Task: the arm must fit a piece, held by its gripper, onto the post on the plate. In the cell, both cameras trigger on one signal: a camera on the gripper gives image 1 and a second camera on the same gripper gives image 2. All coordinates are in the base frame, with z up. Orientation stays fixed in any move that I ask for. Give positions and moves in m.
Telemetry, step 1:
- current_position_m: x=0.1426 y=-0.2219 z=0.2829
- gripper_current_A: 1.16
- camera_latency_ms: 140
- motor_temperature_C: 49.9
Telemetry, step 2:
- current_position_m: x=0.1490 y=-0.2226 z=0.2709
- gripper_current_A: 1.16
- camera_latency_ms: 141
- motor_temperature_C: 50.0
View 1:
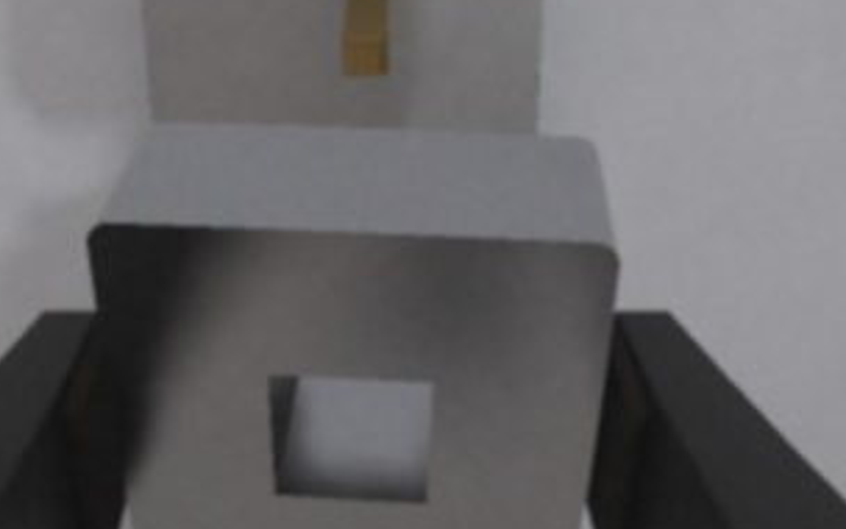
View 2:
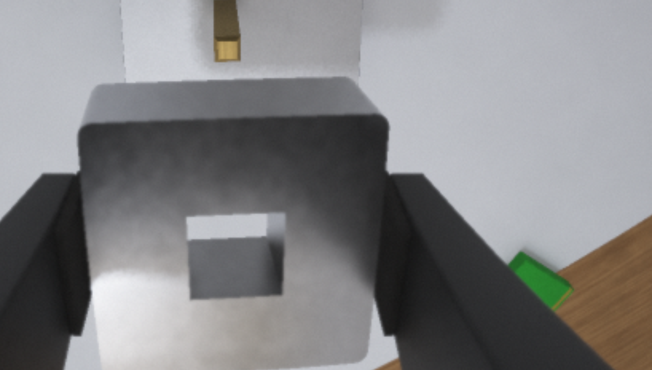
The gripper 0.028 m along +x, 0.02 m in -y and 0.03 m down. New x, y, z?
x=0.1770 y=-0.2426 z=0.2409
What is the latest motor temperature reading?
50.0 C
